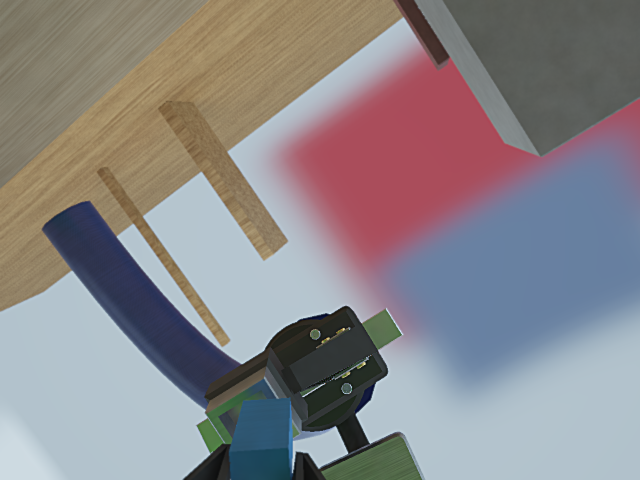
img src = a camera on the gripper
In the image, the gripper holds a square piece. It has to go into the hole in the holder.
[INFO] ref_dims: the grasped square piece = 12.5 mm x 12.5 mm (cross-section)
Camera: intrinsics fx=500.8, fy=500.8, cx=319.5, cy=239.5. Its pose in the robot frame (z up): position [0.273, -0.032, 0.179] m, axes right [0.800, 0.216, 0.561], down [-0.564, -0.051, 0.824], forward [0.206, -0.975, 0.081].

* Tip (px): [268, 422]
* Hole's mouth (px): [253, 424]
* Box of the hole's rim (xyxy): [217, 390, 287, 457]
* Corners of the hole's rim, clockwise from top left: [217, 416], [261, 390], [287, 431], [245, 457]
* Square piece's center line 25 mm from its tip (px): [261, 472]
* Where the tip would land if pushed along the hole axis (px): [269, 412]
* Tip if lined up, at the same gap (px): [251, 434]

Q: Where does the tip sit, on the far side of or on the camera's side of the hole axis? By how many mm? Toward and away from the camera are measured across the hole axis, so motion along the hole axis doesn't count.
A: Camera's side, 4.0 mm

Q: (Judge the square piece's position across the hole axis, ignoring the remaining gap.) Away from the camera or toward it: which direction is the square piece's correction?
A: Away from the camera.

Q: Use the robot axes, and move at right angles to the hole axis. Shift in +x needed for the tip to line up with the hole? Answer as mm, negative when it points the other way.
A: -5.5

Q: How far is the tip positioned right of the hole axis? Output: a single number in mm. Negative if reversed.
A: 4.0

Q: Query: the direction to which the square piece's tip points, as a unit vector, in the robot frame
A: [0.21, -0.98, 0.00]

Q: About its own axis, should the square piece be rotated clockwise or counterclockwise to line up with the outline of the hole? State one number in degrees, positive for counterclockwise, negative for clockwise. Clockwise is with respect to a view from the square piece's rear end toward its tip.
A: 29

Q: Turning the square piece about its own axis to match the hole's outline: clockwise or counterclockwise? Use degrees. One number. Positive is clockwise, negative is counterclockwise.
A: -29

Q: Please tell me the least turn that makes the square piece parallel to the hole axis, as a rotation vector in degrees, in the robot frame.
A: [0, 0, 0]

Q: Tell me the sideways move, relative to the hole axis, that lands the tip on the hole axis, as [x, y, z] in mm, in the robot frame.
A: [-5.5, -1.2, 0.1]
